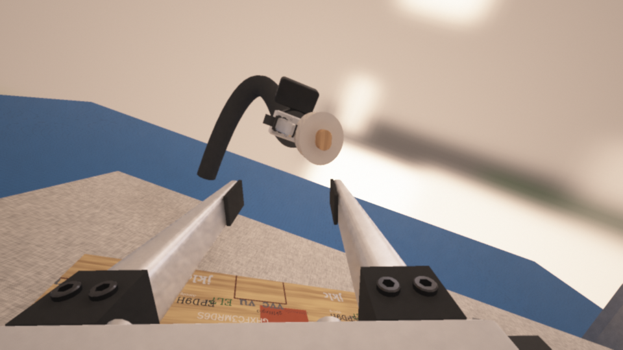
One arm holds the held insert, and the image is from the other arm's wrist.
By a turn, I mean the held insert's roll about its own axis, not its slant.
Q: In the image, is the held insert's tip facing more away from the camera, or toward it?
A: toward
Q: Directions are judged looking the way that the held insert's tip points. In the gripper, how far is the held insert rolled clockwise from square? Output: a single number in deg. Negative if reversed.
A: 18
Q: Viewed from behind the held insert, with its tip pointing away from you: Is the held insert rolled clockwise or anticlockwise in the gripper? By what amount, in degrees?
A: 18° clockwise
